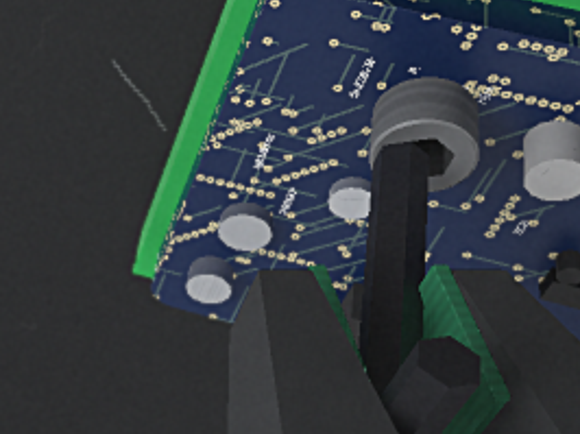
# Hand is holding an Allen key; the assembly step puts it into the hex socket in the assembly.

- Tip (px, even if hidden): [400, 157]
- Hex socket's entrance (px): [423, 158]
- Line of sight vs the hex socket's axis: 41°
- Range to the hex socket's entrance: 18.5 cm
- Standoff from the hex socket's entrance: 0.0011 m
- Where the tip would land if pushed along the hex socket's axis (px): [401, 152]

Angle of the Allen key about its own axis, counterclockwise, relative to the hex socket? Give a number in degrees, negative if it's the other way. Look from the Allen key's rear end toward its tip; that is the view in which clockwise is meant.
+1

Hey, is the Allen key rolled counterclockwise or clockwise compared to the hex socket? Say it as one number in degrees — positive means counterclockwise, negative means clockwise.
+1

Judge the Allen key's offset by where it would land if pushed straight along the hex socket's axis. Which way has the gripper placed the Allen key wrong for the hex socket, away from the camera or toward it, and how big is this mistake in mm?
Toward the camera, 1.2 mm.

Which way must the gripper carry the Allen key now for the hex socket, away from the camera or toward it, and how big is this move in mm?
Away from the camera, 1.2 mm.
